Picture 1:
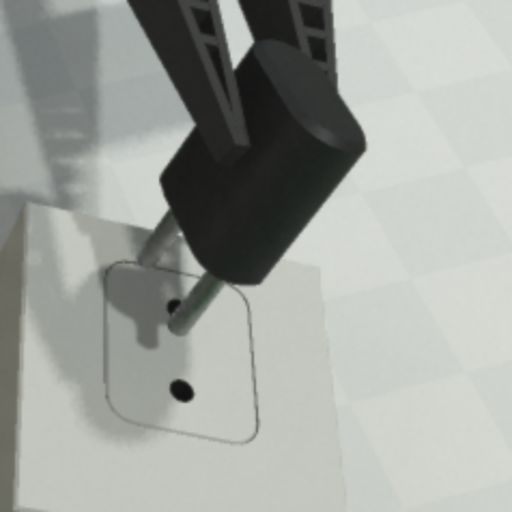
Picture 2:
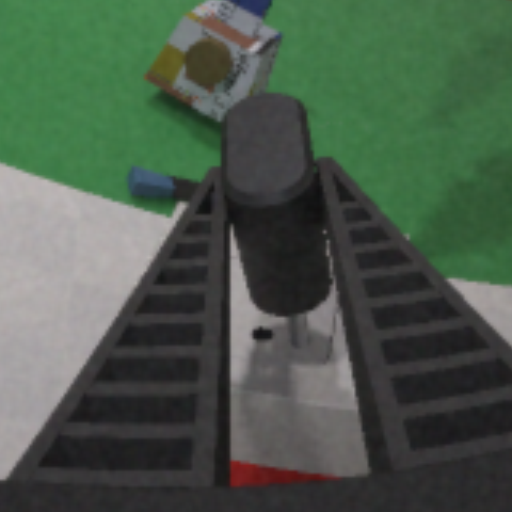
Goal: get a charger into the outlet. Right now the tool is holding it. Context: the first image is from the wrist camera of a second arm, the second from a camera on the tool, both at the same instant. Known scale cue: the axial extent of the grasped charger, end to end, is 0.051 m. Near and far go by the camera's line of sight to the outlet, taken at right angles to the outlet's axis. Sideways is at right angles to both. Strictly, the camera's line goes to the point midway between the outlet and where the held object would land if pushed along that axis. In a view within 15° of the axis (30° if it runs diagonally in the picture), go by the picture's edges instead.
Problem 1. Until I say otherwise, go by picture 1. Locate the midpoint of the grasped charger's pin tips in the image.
x=159, y=295
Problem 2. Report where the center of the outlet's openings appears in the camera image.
x=180, y=349
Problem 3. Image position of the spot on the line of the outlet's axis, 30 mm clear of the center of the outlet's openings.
x=243, y=258
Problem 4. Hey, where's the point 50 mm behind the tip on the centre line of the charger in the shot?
x=309, y=94
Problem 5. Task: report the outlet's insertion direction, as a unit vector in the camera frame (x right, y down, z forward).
[-0.27, 0.61, 0.75]
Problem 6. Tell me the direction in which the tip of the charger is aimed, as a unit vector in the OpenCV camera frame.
[-0.46, 0.73, 0.51]
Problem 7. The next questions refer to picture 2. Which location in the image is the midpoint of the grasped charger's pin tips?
x=298, y=308
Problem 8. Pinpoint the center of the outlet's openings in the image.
x=269, y=309
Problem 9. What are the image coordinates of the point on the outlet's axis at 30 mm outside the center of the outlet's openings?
x=283, y=204
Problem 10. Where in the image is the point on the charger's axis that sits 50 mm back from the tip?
x=265, y=144
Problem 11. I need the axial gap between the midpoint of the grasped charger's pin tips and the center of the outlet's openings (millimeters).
7 mm
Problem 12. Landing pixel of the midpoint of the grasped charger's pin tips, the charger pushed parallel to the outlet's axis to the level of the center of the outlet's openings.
x=294, y=330
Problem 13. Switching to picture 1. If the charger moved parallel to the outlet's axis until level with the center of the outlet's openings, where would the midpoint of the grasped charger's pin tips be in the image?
x=146, y=315
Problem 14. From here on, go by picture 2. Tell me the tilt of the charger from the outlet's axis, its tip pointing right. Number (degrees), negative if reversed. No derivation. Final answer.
12
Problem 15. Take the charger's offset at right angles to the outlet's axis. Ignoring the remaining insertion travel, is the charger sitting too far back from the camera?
No.
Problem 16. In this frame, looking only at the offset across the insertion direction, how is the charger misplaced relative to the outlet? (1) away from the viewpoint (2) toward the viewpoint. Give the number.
2
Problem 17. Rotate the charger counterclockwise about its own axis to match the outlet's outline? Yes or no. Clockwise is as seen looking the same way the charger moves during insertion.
no
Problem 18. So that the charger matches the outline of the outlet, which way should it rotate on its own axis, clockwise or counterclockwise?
clockwise
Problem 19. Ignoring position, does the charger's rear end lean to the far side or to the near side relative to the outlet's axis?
near side
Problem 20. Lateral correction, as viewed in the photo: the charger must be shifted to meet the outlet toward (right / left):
Left
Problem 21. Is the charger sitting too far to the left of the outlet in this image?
No
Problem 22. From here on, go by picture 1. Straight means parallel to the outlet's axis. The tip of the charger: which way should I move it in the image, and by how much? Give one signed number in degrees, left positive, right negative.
-3°
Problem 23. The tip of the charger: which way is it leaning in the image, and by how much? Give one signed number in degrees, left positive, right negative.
3°
